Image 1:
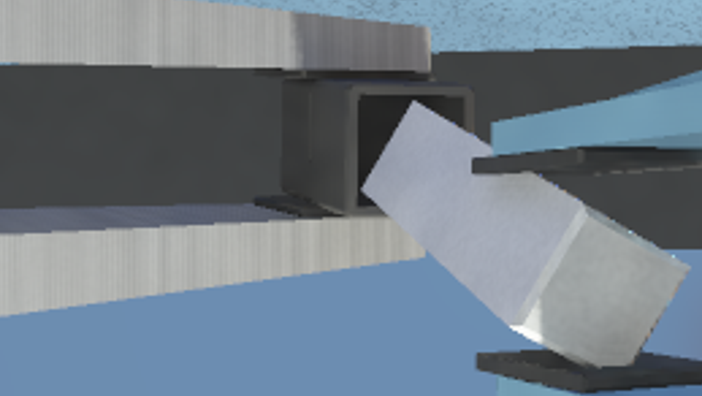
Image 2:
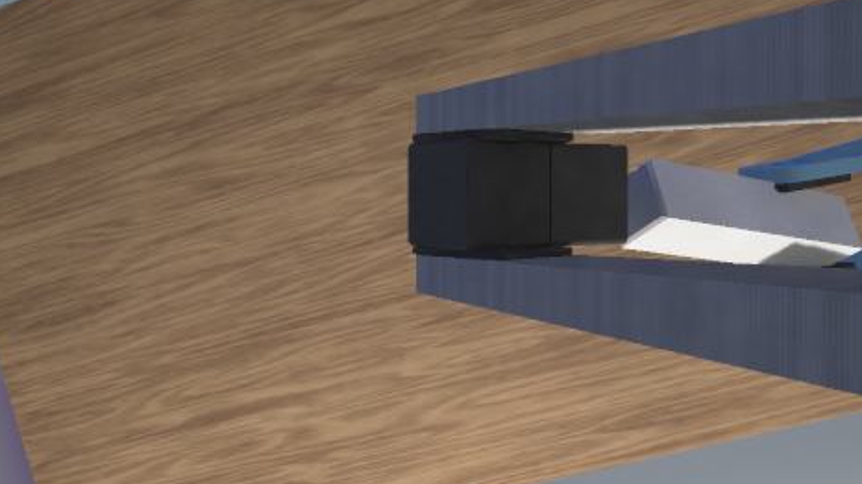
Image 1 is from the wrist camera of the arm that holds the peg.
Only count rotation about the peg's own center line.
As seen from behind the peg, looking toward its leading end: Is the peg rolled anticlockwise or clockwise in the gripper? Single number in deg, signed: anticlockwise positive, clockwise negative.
-29
